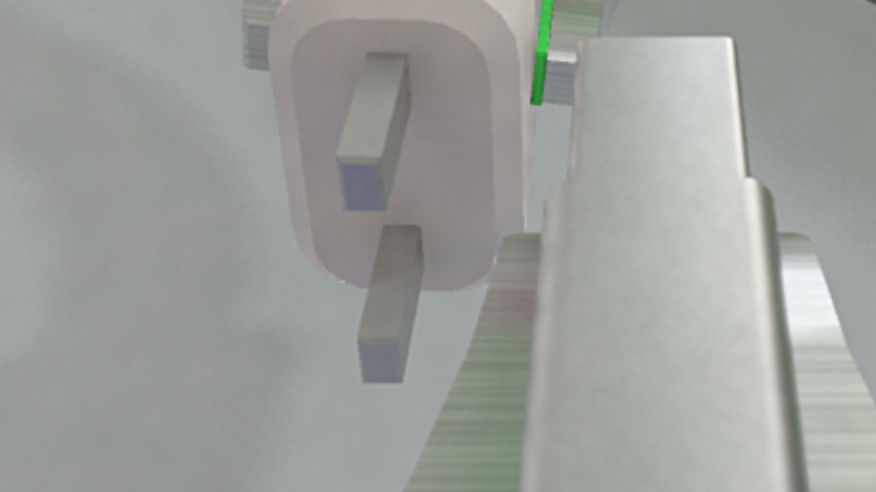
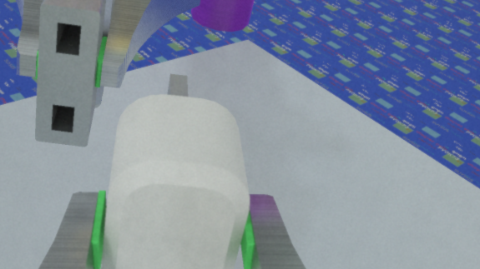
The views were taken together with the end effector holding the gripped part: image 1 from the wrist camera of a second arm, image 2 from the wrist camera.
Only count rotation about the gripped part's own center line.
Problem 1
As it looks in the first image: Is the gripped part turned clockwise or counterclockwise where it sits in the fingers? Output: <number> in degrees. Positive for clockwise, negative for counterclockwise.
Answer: -6
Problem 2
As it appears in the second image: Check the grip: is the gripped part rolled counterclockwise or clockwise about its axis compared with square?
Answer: Clockwise
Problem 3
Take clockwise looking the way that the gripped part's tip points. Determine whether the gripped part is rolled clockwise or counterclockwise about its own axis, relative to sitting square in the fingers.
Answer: Clockwise
